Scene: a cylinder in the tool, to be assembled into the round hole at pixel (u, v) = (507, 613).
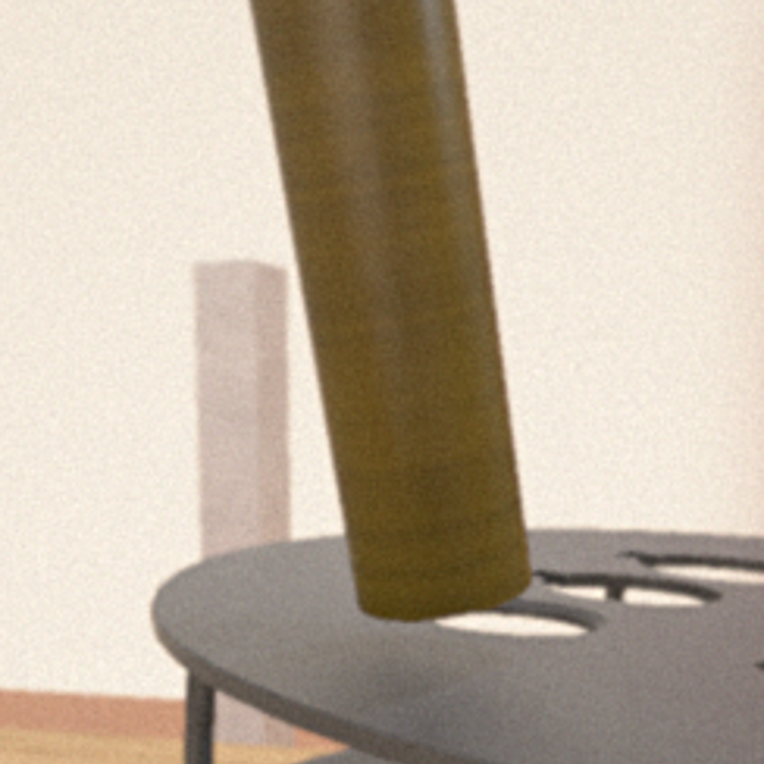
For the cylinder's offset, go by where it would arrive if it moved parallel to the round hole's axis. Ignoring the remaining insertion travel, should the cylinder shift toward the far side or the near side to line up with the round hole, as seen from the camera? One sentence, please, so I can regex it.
It should shift toward the far side.

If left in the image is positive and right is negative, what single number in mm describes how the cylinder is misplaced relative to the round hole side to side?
+9 mm

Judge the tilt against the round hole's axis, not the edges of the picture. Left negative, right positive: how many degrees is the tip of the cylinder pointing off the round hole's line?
12°

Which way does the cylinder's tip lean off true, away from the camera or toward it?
Away

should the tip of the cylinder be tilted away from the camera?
no

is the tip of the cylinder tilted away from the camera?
yes
